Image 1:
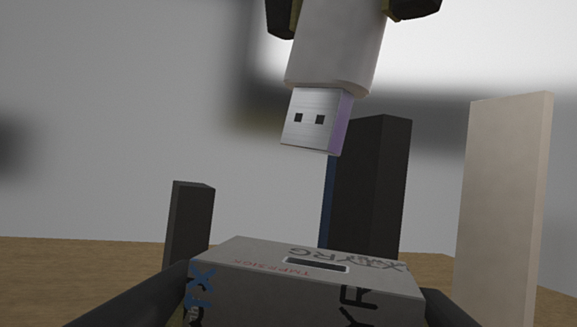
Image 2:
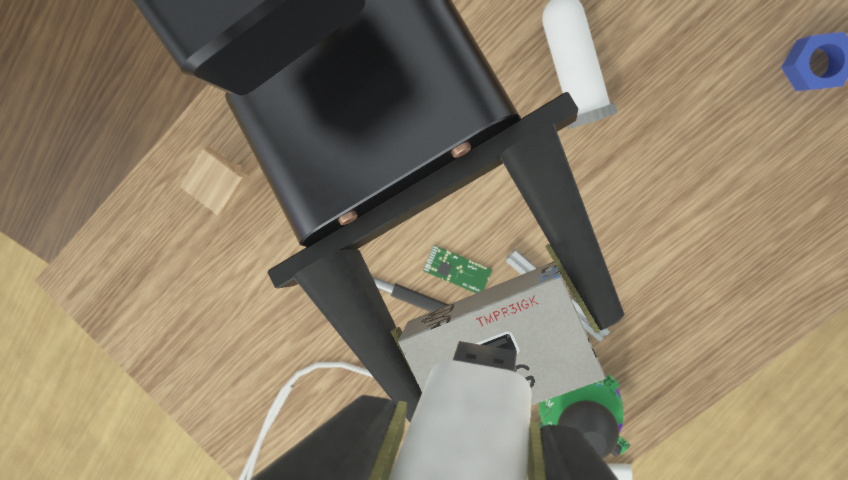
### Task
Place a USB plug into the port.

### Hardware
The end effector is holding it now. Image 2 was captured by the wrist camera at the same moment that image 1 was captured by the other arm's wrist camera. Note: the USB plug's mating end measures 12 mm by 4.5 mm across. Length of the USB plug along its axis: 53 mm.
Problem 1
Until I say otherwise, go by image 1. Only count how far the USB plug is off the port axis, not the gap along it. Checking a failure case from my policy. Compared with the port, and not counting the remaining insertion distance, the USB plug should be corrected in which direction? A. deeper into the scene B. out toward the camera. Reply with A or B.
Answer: A
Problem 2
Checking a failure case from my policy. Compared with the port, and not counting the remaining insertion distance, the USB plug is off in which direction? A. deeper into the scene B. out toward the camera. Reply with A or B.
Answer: B
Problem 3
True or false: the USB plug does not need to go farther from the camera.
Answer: False
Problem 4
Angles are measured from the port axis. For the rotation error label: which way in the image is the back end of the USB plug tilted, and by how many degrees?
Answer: Right, 7.0°
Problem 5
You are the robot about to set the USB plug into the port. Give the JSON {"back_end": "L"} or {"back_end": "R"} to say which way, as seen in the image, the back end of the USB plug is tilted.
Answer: {"back_end": "R"}
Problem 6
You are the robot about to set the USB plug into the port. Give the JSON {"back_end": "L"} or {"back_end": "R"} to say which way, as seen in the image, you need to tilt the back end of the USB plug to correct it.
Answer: {"back_end": "L"}
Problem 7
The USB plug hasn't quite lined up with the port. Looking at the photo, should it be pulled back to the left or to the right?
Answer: It should be pulled back to the right.
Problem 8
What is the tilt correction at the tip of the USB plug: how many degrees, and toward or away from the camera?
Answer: 3.0° away from the camera
